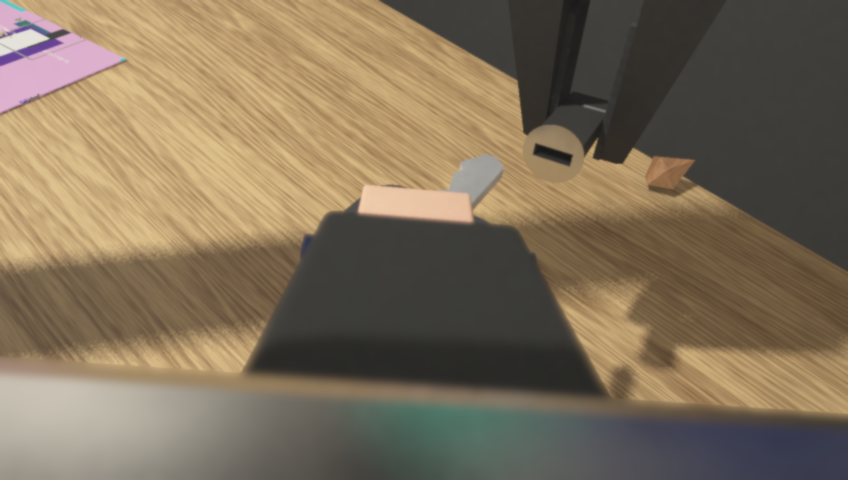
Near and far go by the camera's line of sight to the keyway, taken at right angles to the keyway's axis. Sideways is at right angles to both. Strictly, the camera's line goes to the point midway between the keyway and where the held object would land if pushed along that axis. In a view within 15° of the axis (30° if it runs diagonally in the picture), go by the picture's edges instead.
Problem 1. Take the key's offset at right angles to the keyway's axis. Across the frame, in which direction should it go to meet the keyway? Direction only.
right
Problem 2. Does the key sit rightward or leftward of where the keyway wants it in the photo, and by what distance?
Leftward, 10 mm
